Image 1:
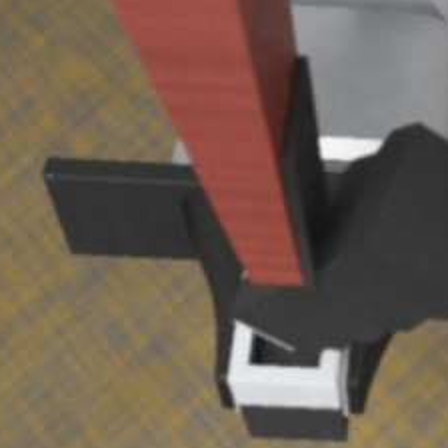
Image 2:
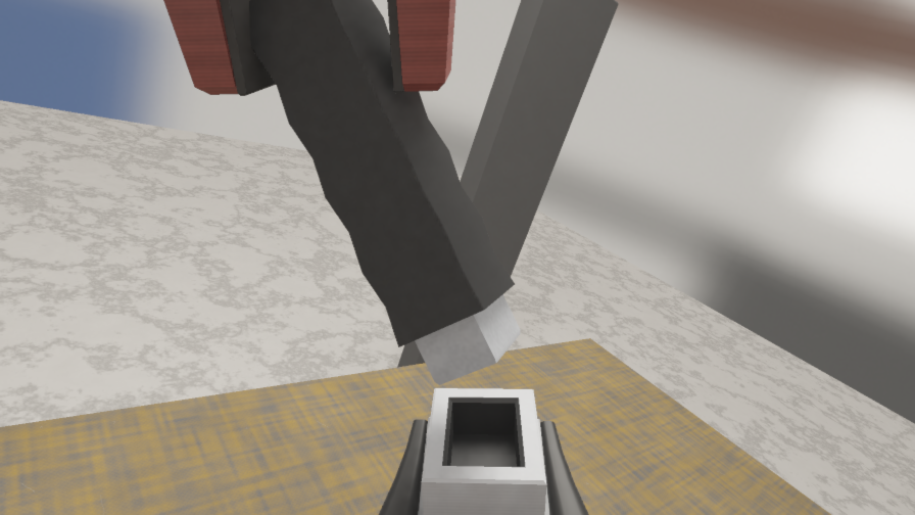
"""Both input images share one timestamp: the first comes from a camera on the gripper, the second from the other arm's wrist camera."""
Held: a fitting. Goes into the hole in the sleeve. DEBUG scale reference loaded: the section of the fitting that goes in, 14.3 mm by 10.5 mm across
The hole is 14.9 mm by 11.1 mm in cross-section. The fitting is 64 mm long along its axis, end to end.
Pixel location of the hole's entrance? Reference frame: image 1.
[288, 326]

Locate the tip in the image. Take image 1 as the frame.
[278, 296]

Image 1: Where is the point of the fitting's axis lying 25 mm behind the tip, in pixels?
[329, 271]

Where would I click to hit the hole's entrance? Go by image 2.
[483, 428]

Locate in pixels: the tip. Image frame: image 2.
[481, 358]

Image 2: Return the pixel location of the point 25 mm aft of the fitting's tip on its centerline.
[411, 215]

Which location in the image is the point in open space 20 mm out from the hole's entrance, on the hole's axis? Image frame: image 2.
[483, 321]

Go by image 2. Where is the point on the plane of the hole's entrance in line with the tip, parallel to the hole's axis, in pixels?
[482, 421]

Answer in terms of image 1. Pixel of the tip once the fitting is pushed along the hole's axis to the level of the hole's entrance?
[289, 335]

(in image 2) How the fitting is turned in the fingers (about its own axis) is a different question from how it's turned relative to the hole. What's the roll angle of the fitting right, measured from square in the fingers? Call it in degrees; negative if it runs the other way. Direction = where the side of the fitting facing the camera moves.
-20.3

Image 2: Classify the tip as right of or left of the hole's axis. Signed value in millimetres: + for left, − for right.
0

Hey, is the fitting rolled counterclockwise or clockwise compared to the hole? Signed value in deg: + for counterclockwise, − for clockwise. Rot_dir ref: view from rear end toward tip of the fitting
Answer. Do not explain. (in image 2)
-15.1

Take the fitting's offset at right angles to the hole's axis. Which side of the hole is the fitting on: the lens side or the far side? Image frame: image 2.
the far side

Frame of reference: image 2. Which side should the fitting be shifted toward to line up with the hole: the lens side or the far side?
the lens side

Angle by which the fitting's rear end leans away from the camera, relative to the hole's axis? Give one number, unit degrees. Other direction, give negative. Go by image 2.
22.2

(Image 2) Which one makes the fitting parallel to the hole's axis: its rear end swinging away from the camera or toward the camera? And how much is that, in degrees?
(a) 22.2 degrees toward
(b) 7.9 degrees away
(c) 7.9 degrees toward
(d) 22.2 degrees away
a

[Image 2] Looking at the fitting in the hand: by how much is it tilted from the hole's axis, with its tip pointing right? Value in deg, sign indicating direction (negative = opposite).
26.1

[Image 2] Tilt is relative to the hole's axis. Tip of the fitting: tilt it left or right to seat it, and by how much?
Left by 26.1°
